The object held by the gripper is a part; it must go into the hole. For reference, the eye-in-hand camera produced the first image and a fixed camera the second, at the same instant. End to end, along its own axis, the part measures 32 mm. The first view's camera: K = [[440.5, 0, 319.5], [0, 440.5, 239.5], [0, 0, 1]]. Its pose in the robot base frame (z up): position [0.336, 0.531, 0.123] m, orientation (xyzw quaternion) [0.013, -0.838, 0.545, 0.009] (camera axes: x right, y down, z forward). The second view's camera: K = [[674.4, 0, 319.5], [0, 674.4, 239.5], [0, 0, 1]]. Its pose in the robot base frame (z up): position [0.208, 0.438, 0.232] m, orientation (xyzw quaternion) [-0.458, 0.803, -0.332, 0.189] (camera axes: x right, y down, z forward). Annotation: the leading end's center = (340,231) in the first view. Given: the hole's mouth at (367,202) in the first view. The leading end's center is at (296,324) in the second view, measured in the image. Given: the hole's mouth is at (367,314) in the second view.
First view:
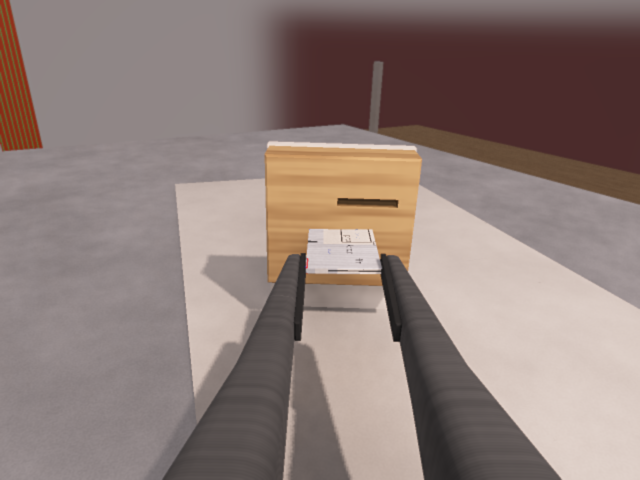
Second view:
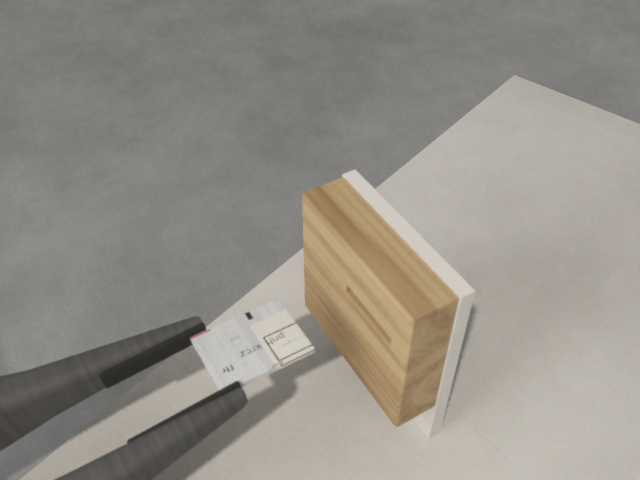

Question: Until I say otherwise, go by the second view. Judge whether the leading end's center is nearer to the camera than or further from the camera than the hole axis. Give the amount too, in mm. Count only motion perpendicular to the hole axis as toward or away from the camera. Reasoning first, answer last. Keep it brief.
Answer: The second view: leading end at (296,324), hole at (367,314)
The first view: leading end at (340,231), hole at (367,202)
Let g be the gap along the axis, d the offset away from the second view's camera, and s the offset downward in the second view
s ≈ -6.9 mm
In the second view it looks 22.3 mm out along the axis: 0.93 g + 0.38 d + 0.01 s = 22.3
In the first view it looks -12.7 mm across the axis (right is positive): -0.78 d + 0.62 s = -12.7
Solving: g = 19.6 mm, d = 10.8 mm
Answer: 10.8 mm further
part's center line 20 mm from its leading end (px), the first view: (342,254)
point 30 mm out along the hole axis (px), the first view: (375,230)
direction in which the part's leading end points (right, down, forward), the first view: [0.01, -0.41, 0.91]
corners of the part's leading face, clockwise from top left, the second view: (278,298), (314,347), (315,352), (279,302)
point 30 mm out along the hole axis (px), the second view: (285,354)
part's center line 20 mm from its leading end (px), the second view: (240,350)
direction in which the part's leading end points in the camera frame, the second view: [0.86, -0.36, 0.36]
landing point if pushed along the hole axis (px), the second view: (347,300)
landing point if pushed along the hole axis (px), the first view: (339,213)
